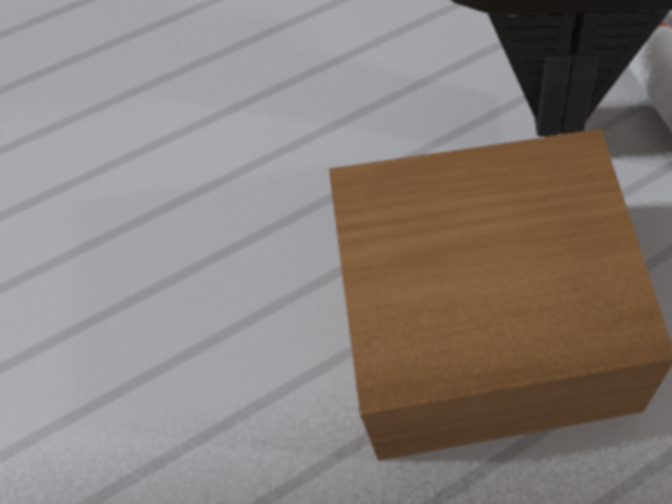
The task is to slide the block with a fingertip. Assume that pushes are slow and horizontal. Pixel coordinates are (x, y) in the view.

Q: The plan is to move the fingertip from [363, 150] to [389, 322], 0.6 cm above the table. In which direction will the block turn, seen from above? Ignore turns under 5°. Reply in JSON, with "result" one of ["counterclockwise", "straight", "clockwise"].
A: {"result": "counterclockwise"}
